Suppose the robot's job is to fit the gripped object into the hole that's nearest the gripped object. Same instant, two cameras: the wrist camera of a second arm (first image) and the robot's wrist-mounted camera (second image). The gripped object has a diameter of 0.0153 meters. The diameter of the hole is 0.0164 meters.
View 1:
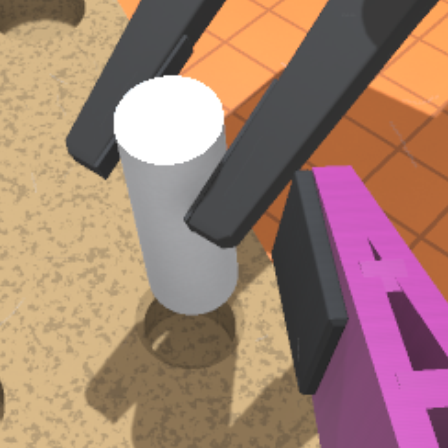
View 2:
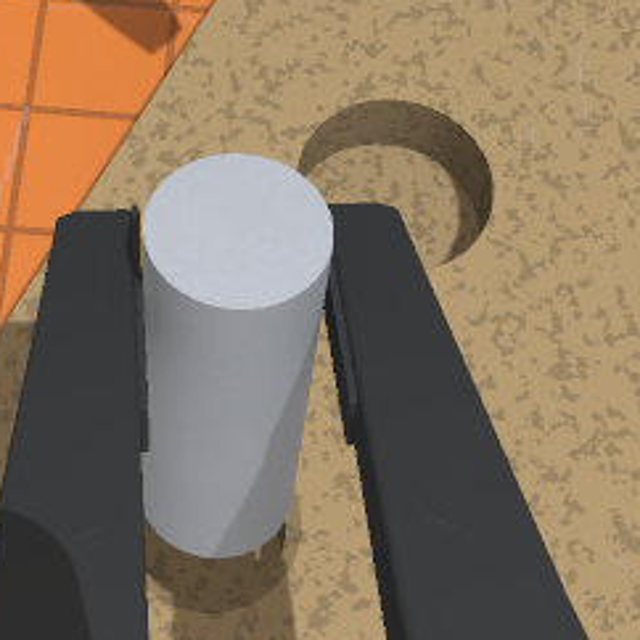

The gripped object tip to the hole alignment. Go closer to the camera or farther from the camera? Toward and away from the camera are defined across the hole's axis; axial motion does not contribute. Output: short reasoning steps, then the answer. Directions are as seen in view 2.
View 2: lower end at [215, 485], hole at [208, 520]
View 1: lower end at [192, 273], hole at [189, 319]
Let g be the gap along the axis, d the offset away from view 2's camera, and s the offset to the right in view 2
s ≈ 0.3 mm
In view 2 it looks 3.3 mm out along the axis: 0.31 g + 0.95 d = 3.3
In view 1 it looks 7.5 mm out along the axis: 0.54 g - 0.61 d + 0.58 s = 7.5
Solving: g = 12.8 mm, d = -0.7 mm
Answer: farther
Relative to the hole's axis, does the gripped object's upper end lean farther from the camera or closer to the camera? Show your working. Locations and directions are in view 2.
Lower end at [215, 485]
30 mm back along its center line: [230, 319]
If it were straight, that would be at [229, 365]
The difference has a component of 47.4 px farther from the camera
At about 10.9 px/mm, that's 47.4 / 10.9 = 4.3 mm
Its upper end leans asin(4.3 / 30) = 8° that way, so its lower end points closer to the camera
Answer: farther
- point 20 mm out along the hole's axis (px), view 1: [191, 251]
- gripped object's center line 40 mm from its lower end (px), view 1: [170, 132]
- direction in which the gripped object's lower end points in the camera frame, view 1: [0.12, 0.67, 0.74]
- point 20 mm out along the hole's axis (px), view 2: [216, 452]
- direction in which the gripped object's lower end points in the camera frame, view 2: [-0.03, 0.64, 0.77]
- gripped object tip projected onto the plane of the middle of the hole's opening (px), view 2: [210, 527]
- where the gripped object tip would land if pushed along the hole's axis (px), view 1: [191, 315]
